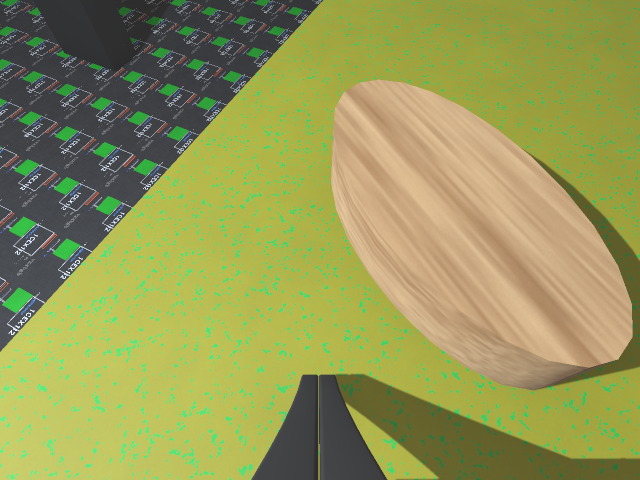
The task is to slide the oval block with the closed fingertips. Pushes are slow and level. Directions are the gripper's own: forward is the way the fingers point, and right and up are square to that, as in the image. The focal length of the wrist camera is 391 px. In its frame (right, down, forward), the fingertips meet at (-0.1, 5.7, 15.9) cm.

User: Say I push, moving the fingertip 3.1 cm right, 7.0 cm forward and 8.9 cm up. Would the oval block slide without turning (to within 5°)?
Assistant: No
